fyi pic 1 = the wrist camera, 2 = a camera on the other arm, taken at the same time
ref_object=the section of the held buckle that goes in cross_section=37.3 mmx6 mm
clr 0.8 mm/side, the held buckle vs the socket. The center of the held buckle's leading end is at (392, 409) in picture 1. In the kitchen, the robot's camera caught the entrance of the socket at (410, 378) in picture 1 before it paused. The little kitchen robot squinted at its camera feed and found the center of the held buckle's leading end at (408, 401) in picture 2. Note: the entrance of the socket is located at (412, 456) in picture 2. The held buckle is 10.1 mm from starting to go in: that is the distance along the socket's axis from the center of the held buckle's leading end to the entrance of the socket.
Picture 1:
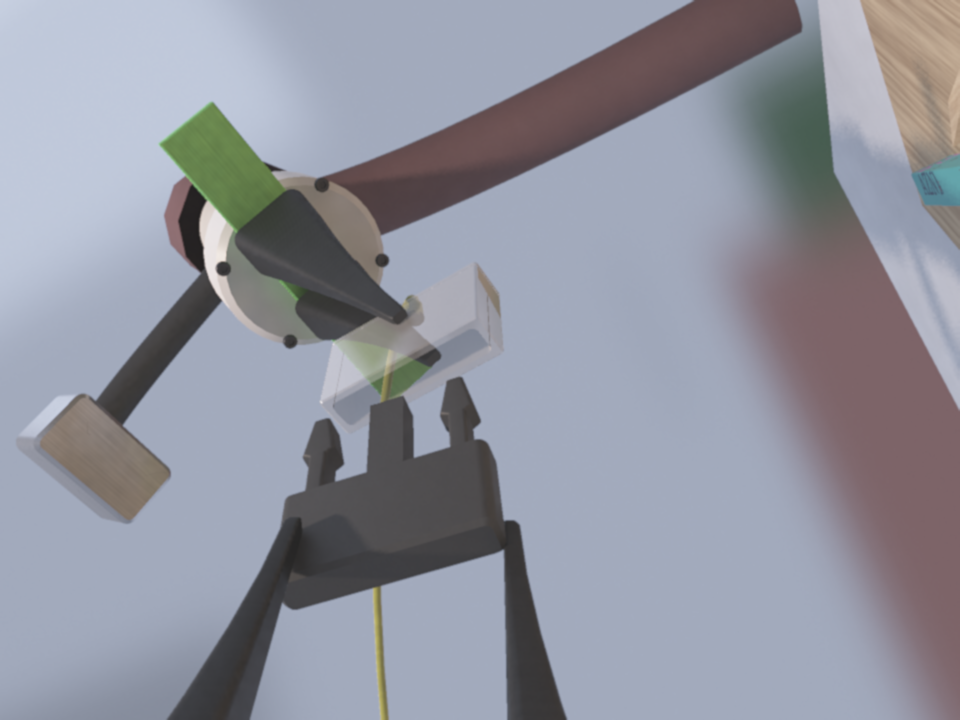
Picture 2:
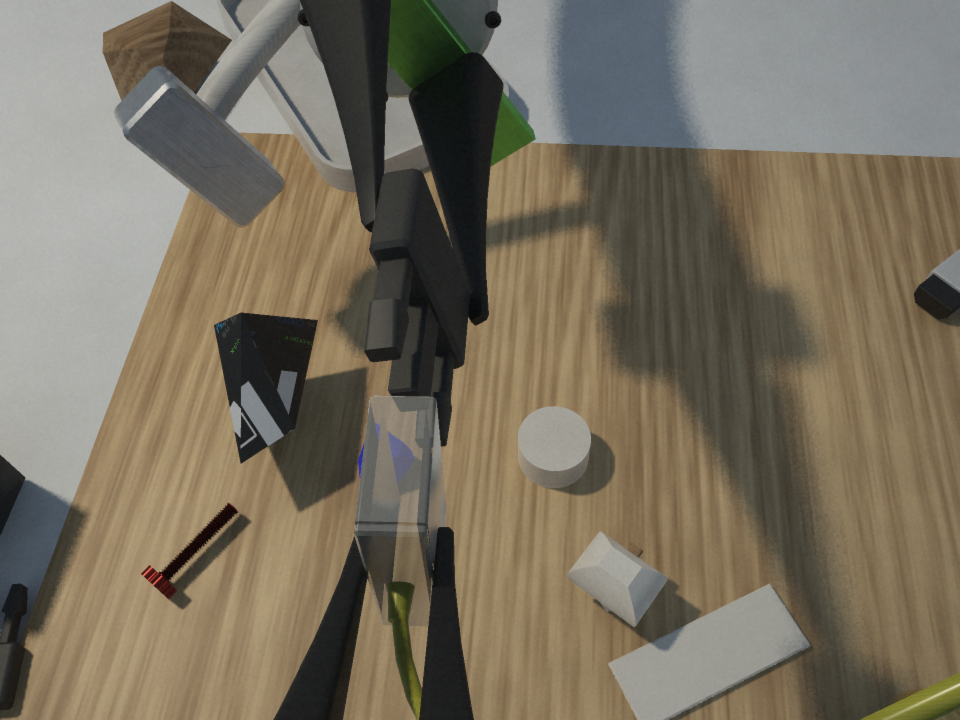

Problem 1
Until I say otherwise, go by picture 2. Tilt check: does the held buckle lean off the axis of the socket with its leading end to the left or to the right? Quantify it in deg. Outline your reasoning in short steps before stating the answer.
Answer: Leading end at (408, 401)
30 mm back along its center line: (423, 285)
If it were straight, that would be at (419, 281)
The difference has a component of 4.4 px to the right
At about 4.73 px/mm, that's 4.4 / 4.73 = 0.9 mm
Its rear end leans asin(0.9 / 30) = 2° that way, so its leading end points to the left
=> 2° left

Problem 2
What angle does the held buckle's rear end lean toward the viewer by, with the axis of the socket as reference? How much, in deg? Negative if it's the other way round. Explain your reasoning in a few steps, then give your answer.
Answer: Leading end at (408, 401)
30 mm back along its center line: (423, 285)
If it were straight, that would be at (419, 281)
The difference has a component of 3.2 px away from the viewer
At about 3.03 px/mm, that's 3.2 / 3.03 = 1.1 mm
Its rear end leans asin(1.1 / 30) = 2° that way, so its leading end points toward the viewer
=> -2

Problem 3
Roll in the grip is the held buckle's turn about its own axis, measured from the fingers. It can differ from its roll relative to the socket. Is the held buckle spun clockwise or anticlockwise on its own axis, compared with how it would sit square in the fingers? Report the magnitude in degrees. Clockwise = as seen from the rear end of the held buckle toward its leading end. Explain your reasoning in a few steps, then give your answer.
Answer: Across its leading end, its midline runs from (393, 403) to (423, 400)
Square in the fingers, that would run from (396, 405) to (421, 397)
So it's rolled about 19° anticlockwise
=> 19° anticlockwise

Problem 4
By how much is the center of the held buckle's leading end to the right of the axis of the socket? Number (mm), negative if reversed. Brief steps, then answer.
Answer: Leading end at (408, 401), socket at (412, 456)
Gap along the axis ≈ 10.1 mm
Pushed straight in, it lands at (404, 447)
Its miss has a component of 8.5 px to the left
Scale that way ≈ 5.38 px/mm
Offset = 8.5 / 5.38 = 1.6 mm
=> -1.6

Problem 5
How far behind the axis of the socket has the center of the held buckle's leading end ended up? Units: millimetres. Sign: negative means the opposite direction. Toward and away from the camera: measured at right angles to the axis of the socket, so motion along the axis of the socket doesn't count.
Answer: -3.1

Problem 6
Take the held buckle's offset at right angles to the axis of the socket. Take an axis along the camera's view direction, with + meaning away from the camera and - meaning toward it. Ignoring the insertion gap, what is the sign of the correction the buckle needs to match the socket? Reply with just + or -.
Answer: +

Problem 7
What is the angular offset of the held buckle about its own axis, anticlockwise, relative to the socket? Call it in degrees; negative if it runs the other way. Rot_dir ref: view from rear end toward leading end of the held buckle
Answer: -14
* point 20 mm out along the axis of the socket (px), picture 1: (405, 436)
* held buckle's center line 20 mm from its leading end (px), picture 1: (390, 473)
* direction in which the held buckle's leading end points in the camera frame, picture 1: [-0.07, -0.56, 0.82]
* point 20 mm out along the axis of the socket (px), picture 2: (419, 368)
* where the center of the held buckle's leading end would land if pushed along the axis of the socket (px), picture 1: (395, 381)
